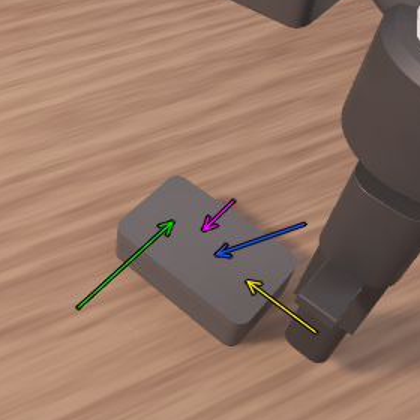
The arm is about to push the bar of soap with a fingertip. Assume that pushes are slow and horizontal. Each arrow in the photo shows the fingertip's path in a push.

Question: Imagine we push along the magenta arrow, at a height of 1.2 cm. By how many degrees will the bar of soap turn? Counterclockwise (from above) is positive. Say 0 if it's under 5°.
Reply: 11
